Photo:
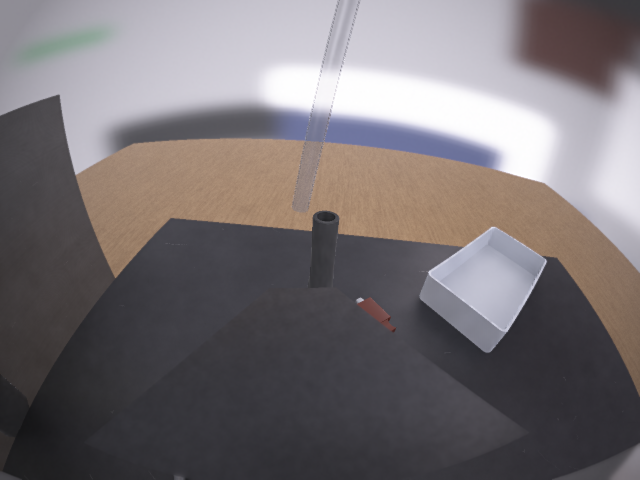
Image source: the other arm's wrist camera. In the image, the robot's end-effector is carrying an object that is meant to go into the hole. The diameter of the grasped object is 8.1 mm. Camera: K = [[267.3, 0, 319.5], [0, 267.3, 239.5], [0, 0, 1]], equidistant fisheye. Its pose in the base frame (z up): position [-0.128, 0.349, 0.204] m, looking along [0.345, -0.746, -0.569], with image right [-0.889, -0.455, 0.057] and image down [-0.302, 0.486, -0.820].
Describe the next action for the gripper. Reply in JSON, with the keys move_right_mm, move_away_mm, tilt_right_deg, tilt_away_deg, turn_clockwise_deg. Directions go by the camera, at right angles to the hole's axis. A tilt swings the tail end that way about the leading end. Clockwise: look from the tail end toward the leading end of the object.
{"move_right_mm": 13.1, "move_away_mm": 3.9, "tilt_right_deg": -9, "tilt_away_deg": 4, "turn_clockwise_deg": 0}

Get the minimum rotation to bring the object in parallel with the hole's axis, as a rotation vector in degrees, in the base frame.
[-1, 10, 0]

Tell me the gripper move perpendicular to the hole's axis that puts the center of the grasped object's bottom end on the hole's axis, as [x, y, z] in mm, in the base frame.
[-9.9, -9.4, 0.0]

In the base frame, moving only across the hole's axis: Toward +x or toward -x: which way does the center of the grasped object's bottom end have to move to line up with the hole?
-x
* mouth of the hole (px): [326, 216]
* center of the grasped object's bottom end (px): [299, 207]
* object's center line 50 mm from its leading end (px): [322, 104]
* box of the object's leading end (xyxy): [291, 203, 308, 212]
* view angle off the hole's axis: 60 deg
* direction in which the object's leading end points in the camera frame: [-0.21, 0.76, 0.61]
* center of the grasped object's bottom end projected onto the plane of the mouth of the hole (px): [299, 219]
